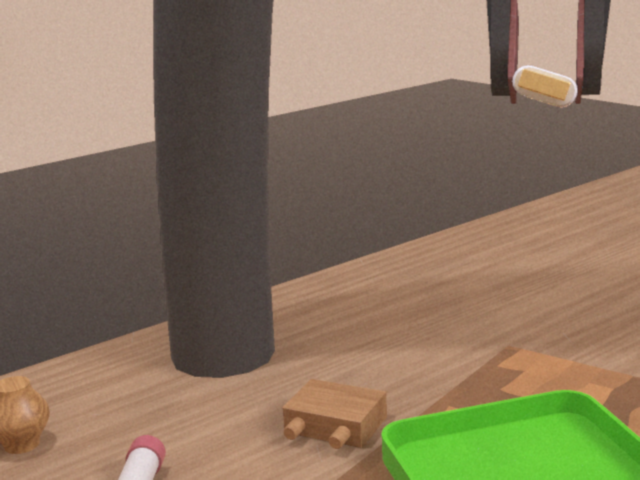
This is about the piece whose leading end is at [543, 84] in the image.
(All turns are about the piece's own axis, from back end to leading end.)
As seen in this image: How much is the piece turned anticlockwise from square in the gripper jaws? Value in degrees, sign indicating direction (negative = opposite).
-18
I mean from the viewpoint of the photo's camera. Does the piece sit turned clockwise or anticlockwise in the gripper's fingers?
clockwise
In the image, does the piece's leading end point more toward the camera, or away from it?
toward
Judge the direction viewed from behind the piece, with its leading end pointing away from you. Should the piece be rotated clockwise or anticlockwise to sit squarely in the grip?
clockwise
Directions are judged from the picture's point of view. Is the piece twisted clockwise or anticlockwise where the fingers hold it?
clockwise
